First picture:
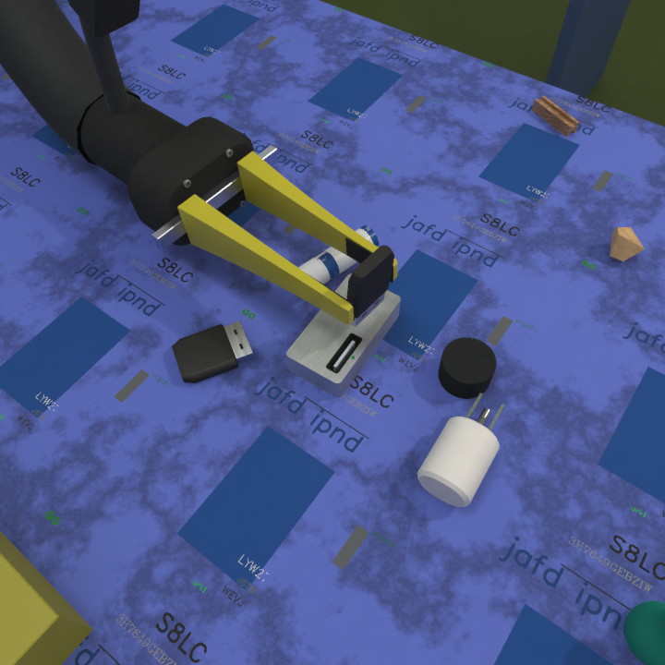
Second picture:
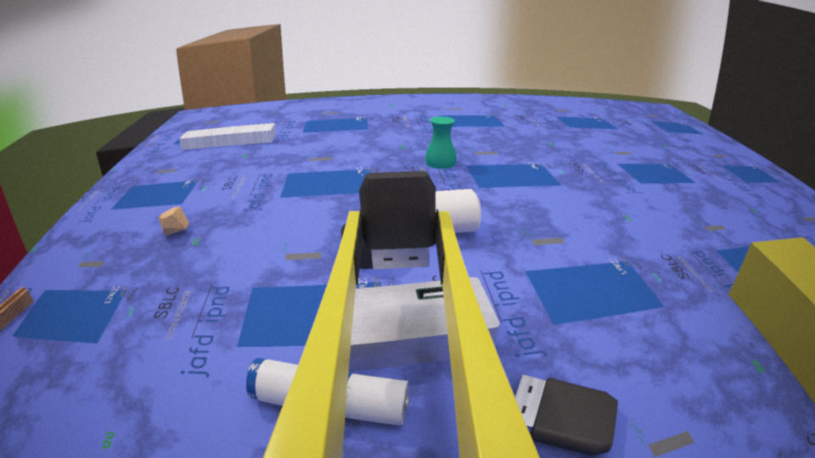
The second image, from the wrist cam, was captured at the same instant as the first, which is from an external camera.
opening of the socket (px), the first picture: [344, 352]
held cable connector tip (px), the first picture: [365, 310]
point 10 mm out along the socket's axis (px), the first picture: [344, 343]
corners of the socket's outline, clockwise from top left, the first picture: [351, 334], [360, 339], [336, 372], [327, 366]
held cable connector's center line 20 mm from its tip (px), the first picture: [368, 289]
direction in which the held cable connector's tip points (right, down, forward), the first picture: [-0.04, 0.54, 0.84]
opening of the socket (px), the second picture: [444, 291]
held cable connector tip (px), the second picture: [401, 264]
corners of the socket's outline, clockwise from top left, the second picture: [417, 290], [468, 284], [472, 292], [419, 298]
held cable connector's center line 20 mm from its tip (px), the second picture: [399, 226]
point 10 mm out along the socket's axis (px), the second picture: [445, 275]
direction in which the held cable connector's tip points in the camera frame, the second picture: [0.03, 0.89, 0.46]
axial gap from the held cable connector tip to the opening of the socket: 17.8 mm
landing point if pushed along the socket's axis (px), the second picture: [401, 294]
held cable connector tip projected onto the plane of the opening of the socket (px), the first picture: [365, 327]
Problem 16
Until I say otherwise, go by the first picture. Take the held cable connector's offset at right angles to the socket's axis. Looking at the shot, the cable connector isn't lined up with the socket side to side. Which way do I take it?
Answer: Left
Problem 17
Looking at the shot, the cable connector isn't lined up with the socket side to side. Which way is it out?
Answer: Right
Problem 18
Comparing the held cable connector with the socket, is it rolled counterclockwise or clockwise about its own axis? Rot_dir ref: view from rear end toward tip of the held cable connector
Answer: clockwise
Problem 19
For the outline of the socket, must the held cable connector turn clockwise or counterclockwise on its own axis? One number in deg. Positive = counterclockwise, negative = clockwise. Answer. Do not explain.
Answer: 8.2
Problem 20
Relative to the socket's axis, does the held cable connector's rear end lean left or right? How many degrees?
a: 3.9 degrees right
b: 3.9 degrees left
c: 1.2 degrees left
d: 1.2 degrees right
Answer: a
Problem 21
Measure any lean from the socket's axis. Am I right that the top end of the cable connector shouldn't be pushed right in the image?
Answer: Yes
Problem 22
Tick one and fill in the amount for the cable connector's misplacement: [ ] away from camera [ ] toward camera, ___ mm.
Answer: Away from camera, 17.3 mm
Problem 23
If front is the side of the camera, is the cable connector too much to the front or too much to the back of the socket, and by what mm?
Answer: Too much to the back, 17.3 mm.
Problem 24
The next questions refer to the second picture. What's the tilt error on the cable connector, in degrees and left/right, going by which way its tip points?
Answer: 2.5° right
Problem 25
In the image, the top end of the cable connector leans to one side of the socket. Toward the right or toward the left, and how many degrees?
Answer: Toward the left, 2.5°
